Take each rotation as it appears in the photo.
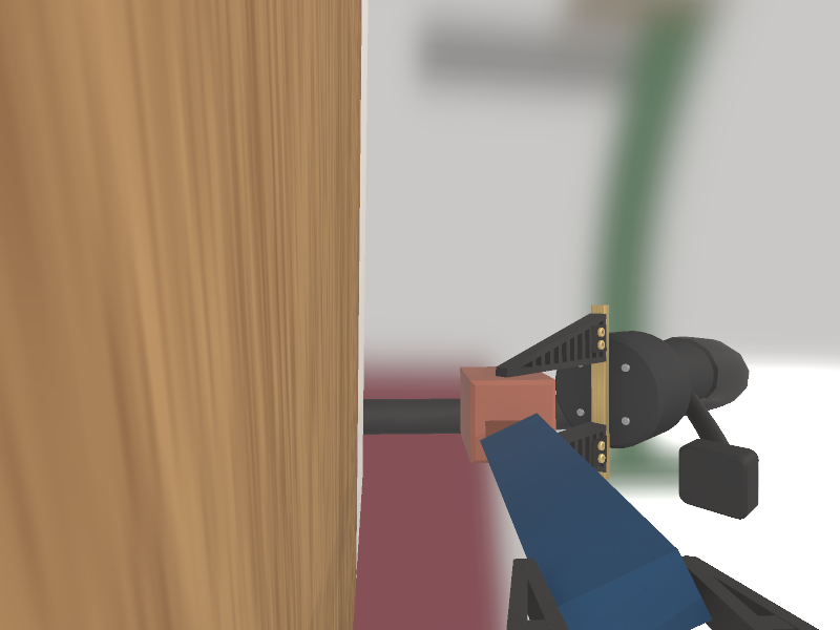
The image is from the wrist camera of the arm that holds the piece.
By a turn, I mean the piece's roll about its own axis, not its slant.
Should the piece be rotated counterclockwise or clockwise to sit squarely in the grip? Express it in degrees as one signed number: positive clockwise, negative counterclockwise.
25.6

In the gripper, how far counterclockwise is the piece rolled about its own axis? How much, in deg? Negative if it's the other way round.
25.6

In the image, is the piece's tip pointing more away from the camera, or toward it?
away
